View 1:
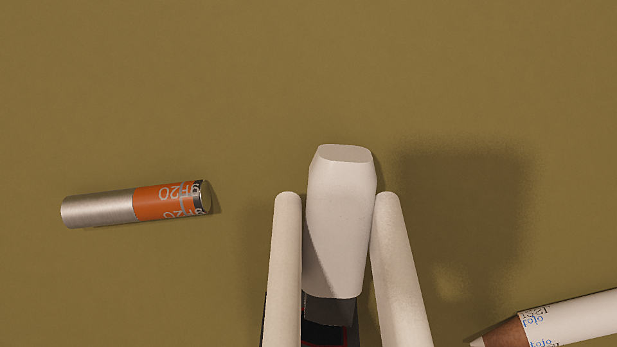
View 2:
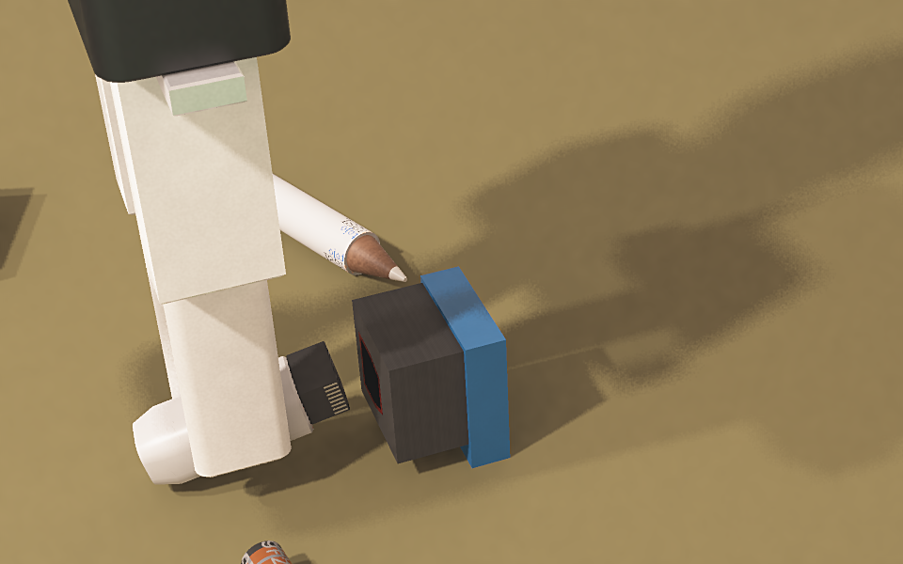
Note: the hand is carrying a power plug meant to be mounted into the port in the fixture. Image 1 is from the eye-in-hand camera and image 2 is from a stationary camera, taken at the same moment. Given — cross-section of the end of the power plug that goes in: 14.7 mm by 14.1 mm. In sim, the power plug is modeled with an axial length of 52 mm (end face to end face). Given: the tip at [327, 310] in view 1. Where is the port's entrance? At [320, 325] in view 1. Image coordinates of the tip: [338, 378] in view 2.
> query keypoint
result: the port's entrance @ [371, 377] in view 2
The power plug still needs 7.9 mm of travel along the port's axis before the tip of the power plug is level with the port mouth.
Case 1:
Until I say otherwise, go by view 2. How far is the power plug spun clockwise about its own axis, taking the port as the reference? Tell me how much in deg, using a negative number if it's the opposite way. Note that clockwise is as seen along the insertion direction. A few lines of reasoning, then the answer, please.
Across its tip, its midline runs from [329, 356] to [347, 398]
Matched to the port, that would run from [329, 357] to [347, 398]
So it's rolled about 1° counterclockwise
Answer: -1
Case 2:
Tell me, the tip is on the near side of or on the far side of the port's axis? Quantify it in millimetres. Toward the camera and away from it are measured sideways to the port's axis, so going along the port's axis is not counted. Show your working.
View 2: tip at [338, 378], port at [371, 377]
View 1: tip at [327, 310], port at [320, 325]
Let g be the gap along the axis, d the offset away from view 2's camera, and s the offset downward in view 2
s ≈ -1.8 mm
In view 2 it looks 8.0 mm out along the axis: 0.98 g + 0.18 d = 8.0
In view 1 it looks 2.1 mm across the axis (right is positive): 0.76 d - 0.65 s = 2.1
Solving: g = 7.9 mm, d = 1.2 mm
Answer: 1.2 mm to the far side
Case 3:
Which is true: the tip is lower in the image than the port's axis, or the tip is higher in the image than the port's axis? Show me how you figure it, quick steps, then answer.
Tip at [338, 378], port at [371, 377]
Gap along the axis ≈ 7.9 mm
Pushed straight in, it lands at [368, 370]
Its miss has a component of 7.2 px toward the top of the picture
Scale that way ≈ 3.95 px/mm
Offset = 7.2 / 3.95 = 1.8 mm
Answer: Higher
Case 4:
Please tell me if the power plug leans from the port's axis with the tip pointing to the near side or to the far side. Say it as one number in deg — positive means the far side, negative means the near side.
-11
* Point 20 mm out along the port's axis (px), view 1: [321, 281]
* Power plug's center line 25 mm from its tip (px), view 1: [335, 239]
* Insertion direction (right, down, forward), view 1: [0.00, 0.82, 0.57]
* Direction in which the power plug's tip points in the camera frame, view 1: [-0.08, 0.92, 0.37]
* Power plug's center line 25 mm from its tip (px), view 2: [245, 414]
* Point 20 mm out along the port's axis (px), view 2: [294, 397]
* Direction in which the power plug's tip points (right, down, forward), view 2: [0.93, -0.36, 0.06]
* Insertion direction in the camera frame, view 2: [0.94, -0.23, 0.25]
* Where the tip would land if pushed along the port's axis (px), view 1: [326, 327]
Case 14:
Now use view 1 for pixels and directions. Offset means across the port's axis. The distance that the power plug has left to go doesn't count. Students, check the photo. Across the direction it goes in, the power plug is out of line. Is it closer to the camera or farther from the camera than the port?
Closer
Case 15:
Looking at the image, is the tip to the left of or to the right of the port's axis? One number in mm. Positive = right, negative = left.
2.1
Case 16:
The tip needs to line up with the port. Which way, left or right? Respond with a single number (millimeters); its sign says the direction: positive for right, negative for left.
-2.1
